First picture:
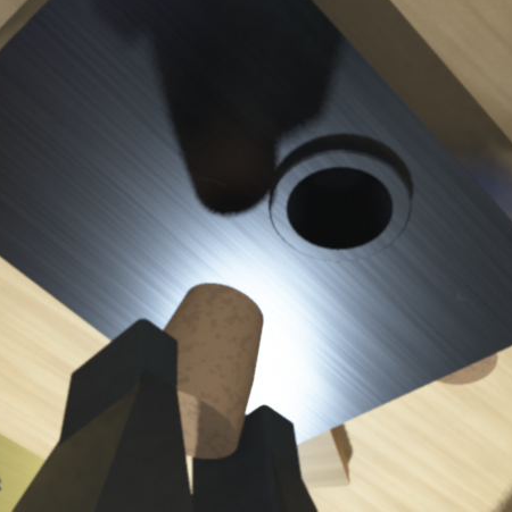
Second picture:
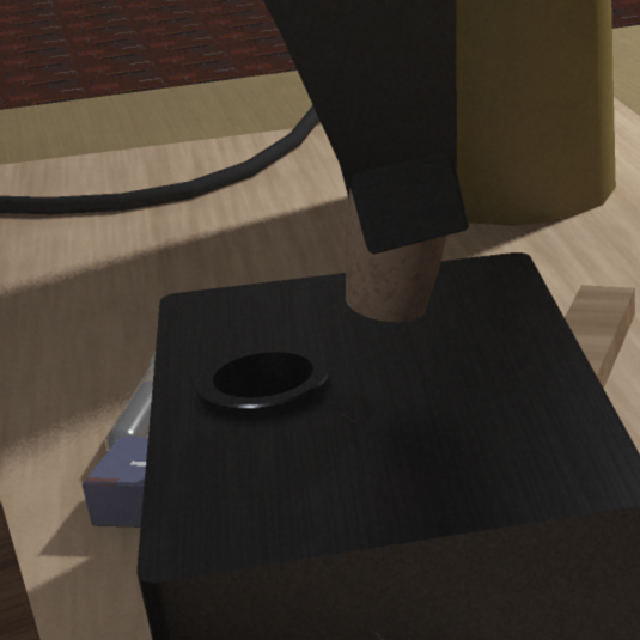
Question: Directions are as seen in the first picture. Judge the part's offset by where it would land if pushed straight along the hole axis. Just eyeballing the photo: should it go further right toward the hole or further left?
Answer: It should go further right.
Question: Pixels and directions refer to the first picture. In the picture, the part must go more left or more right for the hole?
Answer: More right
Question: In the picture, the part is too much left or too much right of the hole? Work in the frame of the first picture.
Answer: Too much left
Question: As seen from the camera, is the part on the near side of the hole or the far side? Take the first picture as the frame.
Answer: far
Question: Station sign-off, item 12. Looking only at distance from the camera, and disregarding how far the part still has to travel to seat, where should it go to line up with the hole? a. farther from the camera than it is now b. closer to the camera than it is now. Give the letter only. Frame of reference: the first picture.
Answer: b
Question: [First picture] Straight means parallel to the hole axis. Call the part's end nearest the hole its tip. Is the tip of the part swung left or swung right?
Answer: It's swung right.
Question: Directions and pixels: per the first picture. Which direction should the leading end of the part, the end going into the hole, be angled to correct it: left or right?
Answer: left
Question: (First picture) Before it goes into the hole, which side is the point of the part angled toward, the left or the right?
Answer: It's angled toward the right.
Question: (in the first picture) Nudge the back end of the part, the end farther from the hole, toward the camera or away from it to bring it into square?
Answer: Toward the camera
